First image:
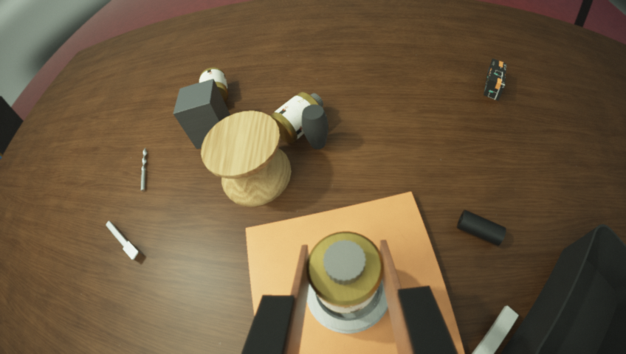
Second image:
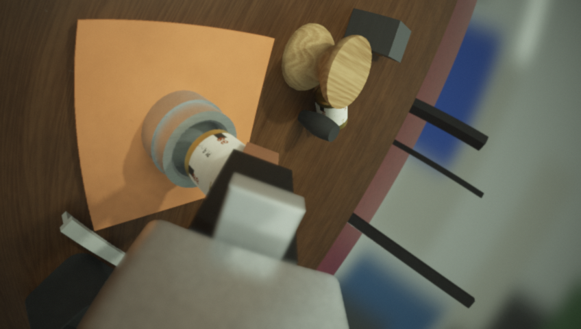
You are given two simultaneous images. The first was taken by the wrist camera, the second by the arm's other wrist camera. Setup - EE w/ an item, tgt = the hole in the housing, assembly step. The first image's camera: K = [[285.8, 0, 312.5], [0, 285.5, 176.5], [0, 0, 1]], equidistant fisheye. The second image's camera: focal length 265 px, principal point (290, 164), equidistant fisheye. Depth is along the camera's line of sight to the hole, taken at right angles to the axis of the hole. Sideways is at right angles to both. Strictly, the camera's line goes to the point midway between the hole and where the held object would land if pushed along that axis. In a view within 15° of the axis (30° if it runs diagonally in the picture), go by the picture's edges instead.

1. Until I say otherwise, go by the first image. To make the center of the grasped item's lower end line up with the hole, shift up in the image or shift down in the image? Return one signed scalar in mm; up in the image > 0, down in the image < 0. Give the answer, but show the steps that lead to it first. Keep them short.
Leading end at (346, 284), hole at (348, 287)
Gap along the axis ≈ 8.5 mm
Pushed straight in, it lands at (346, 286)
Its miss has a component of 0.7 px up in the image
Scale that way ≈ 1.35 px/mm
Offset = 0.7 / 1.35 = 0.5 mm
=> -0.5

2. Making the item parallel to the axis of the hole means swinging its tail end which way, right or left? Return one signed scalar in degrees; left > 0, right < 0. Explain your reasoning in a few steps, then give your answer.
Leading end at (346, 284)
50 mm back along its center line: (344, 266)
If it were straight, that would be at (345, 266)
The difference has a component of 0.3 px left
At about 1.92 px/mm, that's 0.3 / 1.92 = 0.2 mm
Its tail end leans asin(0.2 / 50) = 0° that way
=> 0
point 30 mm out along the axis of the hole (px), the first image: (348, 278)
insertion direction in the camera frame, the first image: [0.12, 0.54, 0.83]
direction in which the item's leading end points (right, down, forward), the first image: [0.12, 0.54, 0.83]
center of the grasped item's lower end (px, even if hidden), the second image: (209, 155)
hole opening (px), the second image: (202, 151)
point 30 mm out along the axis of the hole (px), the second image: (225, 173)
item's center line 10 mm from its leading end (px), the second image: (217, 162)
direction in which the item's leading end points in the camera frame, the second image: [-0.71, -0.49, 0.51]
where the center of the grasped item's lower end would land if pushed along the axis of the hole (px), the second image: (203, 149)
